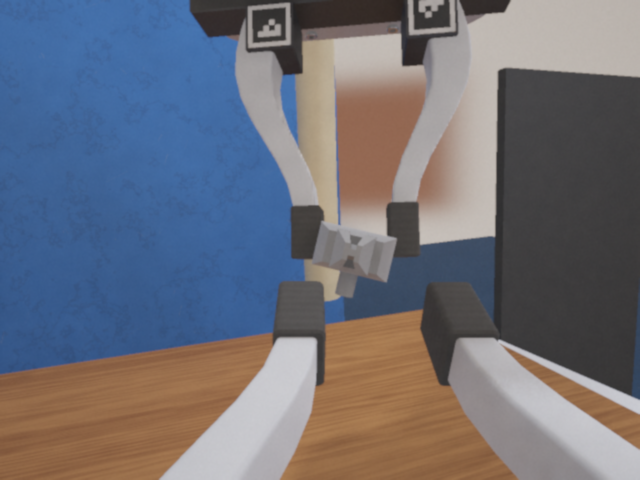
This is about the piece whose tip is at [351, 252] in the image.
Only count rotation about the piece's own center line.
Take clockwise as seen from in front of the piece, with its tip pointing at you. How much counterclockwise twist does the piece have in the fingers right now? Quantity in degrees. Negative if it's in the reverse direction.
-15

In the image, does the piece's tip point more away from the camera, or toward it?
toward

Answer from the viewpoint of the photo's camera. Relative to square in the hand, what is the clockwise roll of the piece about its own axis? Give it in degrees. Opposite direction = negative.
15

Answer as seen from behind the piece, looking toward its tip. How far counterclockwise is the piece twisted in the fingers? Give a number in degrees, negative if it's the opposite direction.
15
